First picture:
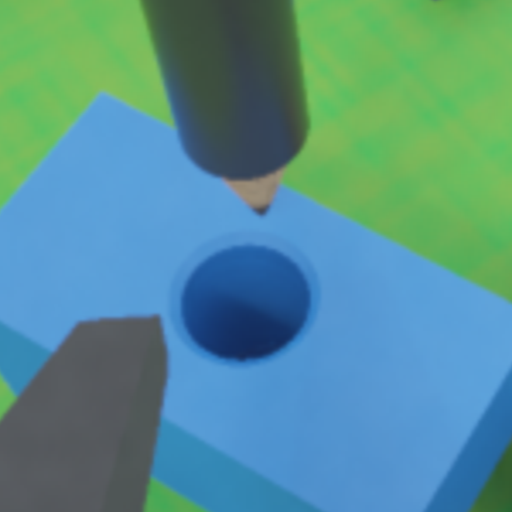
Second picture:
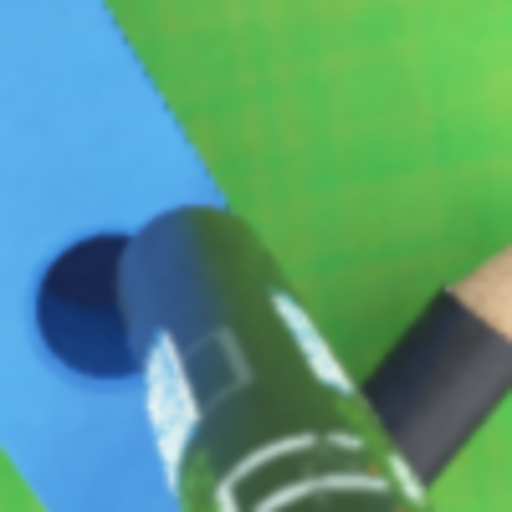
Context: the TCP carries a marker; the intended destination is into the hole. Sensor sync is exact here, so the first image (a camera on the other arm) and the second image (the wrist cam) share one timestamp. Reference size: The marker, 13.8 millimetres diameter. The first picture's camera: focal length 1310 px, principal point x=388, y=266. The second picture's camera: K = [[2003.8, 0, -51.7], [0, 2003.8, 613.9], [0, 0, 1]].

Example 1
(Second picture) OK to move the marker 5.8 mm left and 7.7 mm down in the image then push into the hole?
Yes. It's already straight, so go ahead.
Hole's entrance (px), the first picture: x=244, y=296
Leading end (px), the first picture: x=262, y=211
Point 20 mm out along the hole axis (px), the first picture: x=222, y=207
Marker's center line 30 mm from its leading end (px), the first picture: x=228, y=47
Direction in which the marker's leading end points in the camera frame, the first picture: [0.03, 0.49, 0.87]
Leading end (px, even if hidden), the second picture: x=175, y=241
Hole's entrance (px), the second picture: x=111, y=310
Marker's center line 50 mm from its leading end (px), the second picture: x=240, y=384
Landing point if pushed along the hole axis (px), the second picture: x=172, y=233
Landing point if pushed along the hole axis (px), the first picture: x=264, y=225

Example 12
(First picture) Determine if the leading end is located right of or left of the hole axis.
Right
